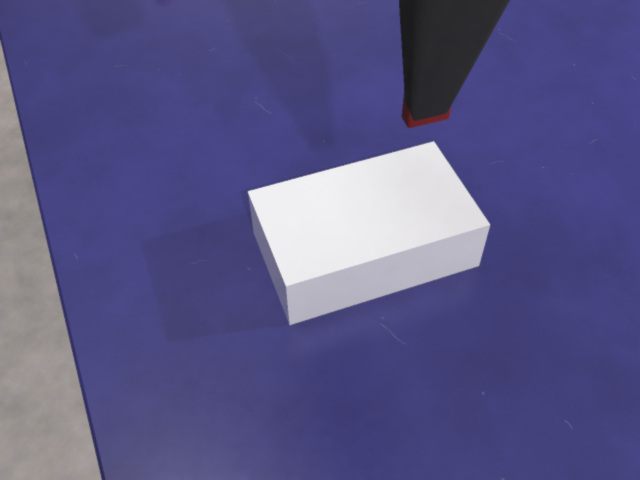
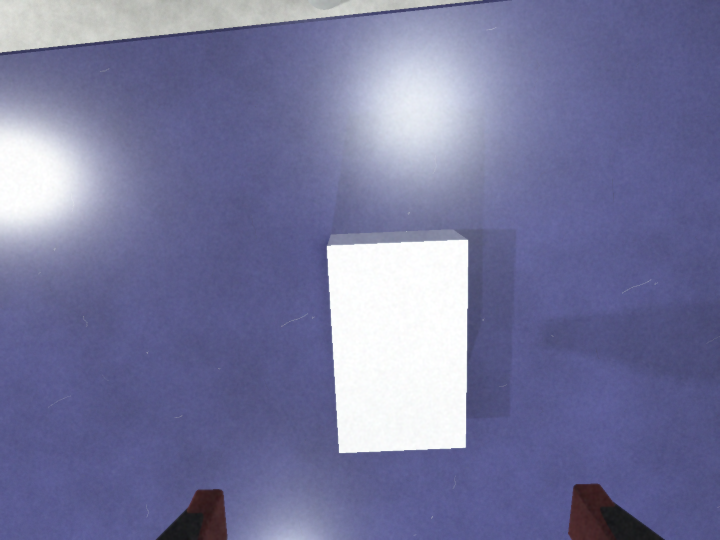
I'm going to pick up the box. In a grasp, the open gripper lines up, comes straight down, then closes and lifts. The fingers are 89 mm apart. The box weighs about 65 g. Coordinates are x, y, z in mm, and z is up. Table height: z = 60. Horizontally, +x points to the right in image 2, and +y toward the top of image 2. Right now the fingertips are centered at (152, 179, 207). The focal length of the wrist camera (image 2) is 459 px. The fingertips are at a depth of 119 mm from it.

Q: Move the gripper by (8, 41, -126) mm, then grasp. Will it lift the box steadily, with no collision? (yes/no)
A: yes

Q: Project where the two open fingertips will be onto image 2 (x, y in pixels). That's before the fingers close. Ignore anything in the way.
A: (305, 258) and (481, 256)

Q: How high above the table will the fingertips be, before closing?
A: 21 mm

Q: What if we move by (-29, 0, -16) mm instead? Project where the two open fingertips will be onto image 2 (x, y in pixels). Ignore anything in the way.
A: (141, 473) and (446, 469)

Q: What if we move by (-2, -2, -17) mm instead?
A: (234, 476) and (534, 472)

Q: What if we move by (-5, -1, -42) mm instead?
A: (245, 425) and (501, 422)

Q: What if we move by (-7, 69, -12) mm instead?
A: (194, 240) and (549, 236)

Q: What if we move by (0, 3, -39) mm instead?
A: (256, 420) and (518, 416)

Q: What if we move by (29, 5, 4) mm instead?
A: (336, 509) and (694, 504)
